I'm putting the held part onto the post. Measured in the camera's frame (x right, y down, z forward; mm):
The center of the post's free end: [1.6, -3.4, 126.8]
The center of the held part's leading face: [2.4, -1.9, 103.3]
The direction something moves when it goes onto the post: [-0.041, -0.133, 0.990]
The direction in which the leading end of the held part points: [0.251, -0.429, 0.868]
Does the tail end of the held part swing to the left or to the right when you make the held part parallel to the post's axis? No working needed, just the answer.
right

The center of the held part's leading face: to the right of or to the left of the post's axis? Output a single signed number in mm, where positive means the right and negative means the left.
0

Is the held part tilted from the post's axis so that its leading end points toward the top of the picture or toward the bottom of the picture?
up

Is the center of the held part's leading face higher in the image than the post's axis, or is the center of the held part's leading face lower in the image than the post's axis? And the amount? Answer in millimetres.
higher, 2 mm
